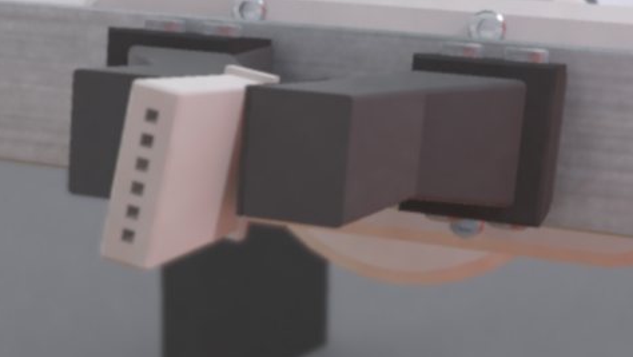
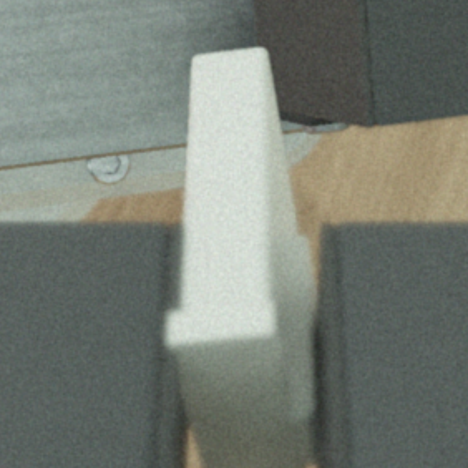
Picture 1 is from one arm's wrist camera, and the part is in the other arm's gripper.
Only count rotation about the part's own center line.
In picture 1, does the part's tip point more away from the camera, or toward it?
toward

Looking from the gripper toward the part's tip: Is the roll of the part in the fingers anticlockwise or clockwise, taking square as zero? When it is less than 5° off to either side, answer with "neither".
anticlockwise

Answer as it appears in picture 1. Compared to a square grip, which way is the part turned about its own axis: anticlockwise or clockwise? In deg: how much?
clockwise, 8.4°

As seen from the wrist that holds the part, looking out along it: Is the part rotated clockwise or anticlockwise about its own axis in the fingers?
anticlockwise

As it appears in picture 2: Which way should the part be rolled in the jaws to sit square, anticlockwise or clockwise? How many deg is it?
clockwise, 8.4°
